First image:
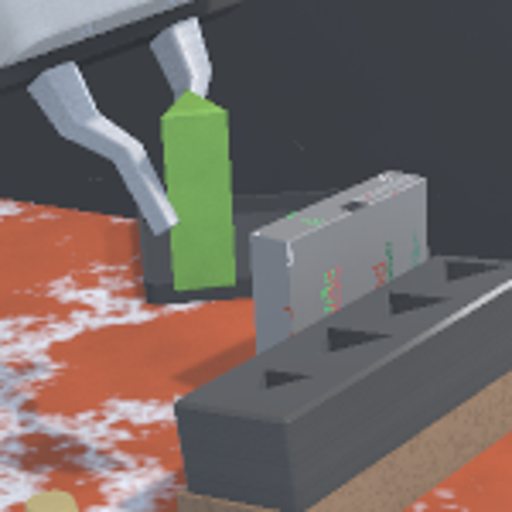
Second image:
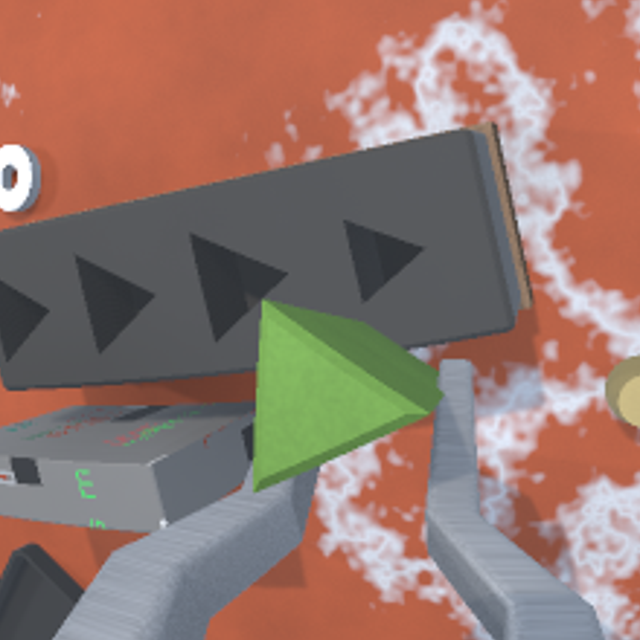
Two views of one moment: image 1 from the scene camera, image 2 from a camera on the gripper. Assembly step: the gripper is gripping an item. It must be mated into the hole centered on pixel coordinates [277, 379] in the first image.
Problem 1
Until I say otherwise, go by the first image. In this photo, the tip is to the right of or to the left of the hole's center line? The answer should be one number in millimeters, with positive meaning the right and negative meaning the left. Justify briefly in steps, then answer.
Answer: Tip at (203, 280), hole at (277, 379)
Gap along the axis ≈ 37.6 mm
Pushed straight in, it lands at (219, 380)
Its miss has a component of 57.5 px to the left
Scale that way ≈ 2.81 px/mm
Offset = 57.5 / 2.81 = 20.5 mm
So: -20.5

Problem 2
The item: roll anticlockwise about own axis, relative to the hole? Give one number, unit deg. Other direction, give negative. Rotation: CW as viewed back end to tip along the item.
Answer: -14

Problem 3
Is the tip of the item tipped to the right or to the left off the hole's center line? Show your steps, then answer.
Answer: Tip at (203, 280)
50 mm back along its center line: (194, 154)
If it were straight, that would be at (180, 140)
The difference has a component of 12.4 px to the right
At about 2.98 px/mm, that's 12.4 / 2.98 = 4.2 mm
Its back end leans asin(4.2 / 50) = 5° that way, so its tip points to the left
So: Left

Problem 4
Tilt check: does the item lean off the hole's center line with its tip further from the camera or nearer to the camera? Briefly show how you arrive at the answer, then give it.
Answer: If it were straight, the item would be seen about 73° from end-on
It's seen about 57° from end-on
Its back end leans 73 - 57 = 16° nearer to the camera, so its tip points further from the camera
So: Further

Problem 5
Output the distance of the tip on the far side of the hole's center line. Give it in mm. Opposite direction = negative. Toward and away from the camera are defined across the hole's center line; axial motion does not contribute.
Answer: 7.7

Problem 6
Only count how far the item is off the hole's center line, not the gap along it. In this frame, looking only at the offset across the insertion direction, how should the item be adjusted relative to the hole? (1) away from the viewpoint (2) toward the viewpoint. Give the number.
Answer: 2
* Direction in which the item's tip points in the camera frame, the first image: [0.00, 0.78, 0.62]
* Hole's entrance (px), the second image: (376, 257)
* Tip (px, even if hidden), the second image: (392, 377)
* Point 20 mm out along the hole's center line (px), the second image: (354, 271)
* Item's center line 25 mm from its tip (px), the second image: (373, 383)
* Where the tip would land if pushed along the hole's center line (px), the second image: (425, 330)
